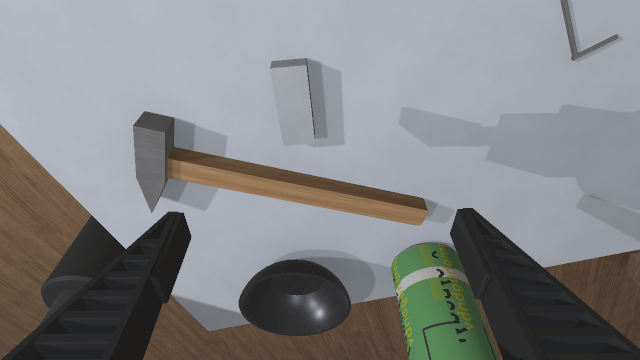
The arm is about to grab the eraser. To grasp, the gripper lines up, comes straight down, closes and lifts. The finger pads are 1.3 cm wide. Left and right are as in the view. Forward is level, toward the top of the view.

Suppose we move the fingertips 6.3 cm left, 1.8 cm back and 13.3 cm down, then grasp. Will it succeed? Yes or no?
No
